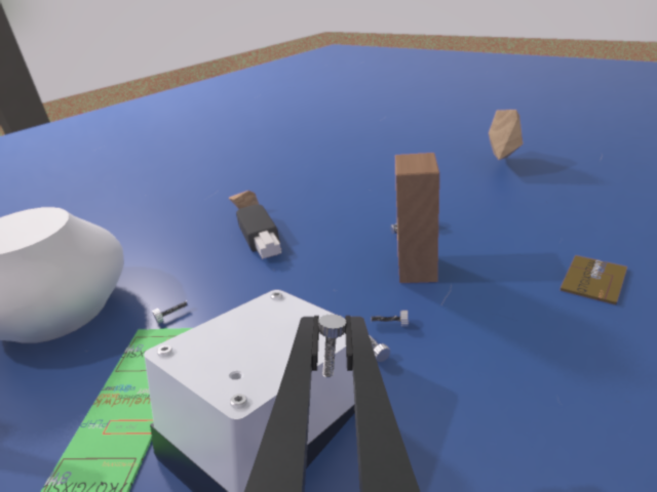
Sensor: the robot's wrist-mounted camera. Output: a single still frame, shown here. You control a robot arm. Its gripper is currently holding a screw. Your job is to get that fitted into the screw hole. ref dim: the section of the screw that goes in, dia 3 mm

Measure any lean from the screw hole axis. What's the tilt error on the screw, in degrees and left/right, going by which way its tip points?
2° left

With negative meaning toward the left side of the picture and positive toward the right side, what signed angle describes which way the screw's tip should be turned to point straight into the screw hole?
+2°

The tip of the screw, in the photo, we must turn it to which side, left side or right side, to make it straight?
right

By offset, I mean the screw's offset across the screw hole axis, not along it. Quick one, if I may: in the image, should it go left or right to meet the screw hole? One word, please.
left

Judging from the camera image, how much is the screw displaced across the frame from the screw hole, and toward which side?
26 mm toward the right

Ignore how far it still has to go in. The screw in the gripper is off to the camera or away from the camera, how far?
To the camera, 17 mm.

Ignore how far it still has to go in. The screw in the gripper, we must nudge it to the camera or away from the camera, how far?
Away from the camera, 17 mm.
